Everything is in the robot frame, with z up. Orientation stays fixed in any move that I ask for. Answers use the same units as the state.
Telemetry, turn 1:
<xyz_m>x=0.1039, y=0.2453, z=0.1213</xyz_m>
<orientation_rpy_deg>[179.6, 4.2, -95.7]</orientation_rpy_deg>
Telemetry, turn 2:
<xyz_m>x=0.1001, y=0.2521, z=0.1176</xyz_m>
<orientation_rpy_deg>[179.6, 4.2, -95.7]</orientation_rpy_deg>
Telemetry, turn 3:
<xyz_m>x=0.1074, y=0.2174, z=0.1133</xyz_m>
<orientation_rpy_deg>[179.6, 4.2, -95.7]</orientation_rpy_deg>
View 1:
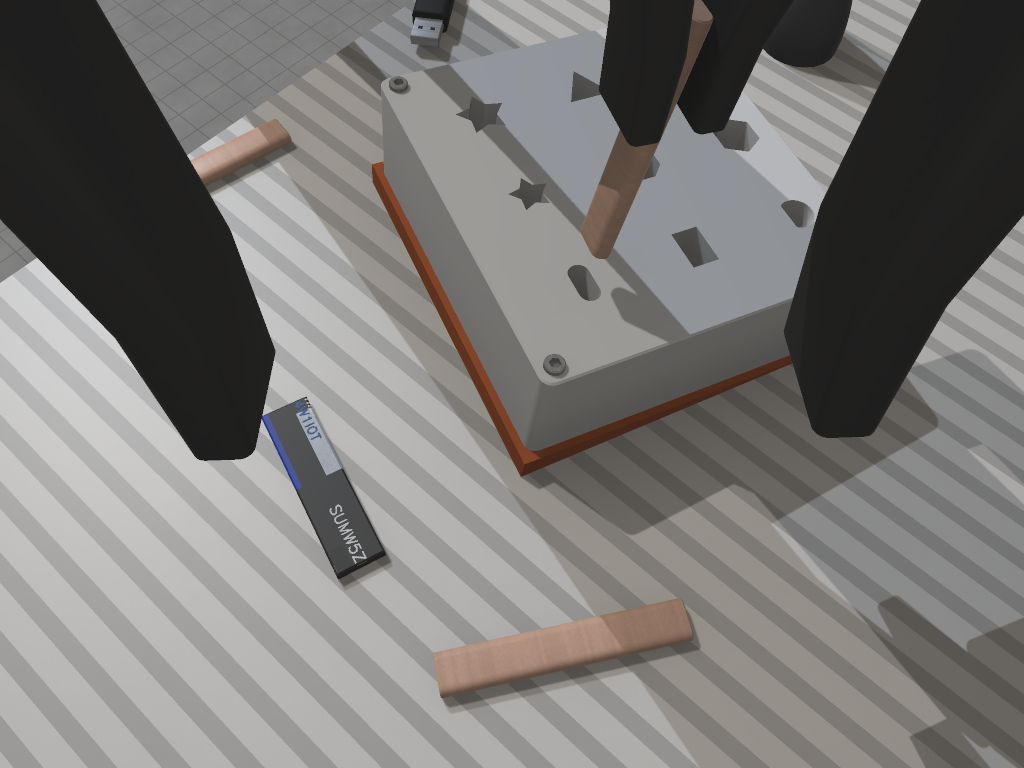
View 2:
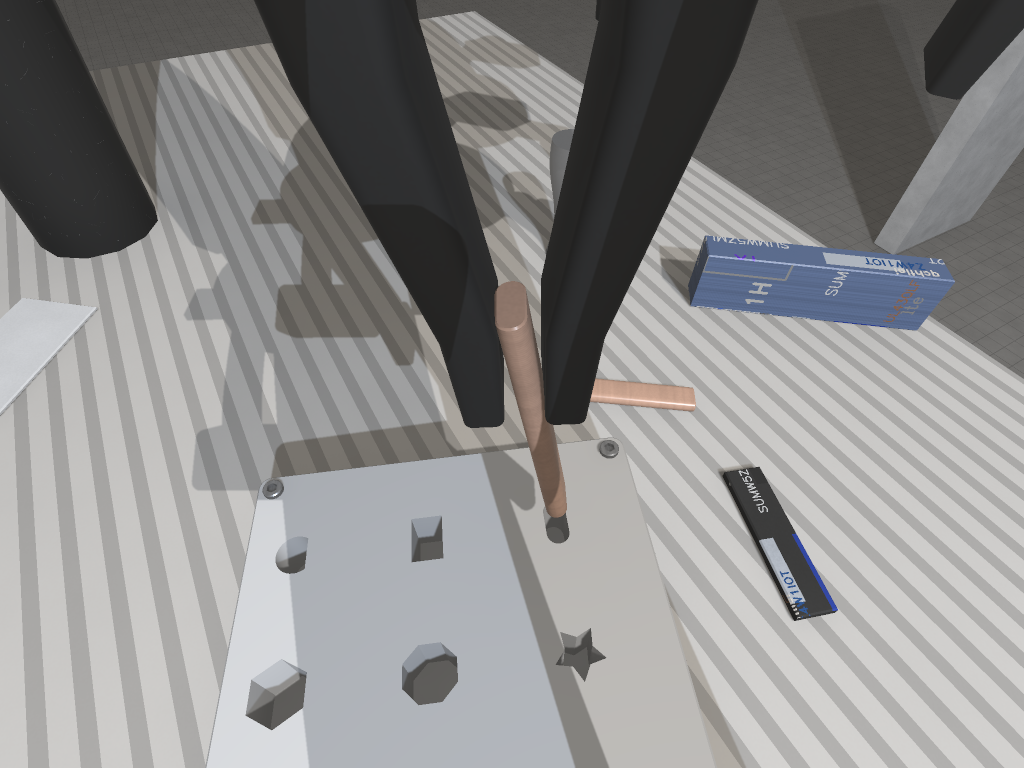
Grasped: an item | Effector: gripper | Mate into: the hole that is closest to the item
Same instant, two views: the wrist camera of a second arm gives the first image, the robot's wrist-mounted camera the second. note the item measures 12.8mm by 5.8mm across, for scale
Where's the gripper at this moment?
x=0.1074, y=0.2174, z=0.1133
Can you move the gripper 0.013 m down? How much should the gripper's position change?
x=0.0000, y=0.0000, z=-0.0130
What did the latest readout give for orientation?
[179.6, 4.2, -95.7]
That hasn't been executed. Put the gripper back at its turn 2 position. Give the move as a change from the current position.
x=-0.0073, y=0.0347, z=0.0043
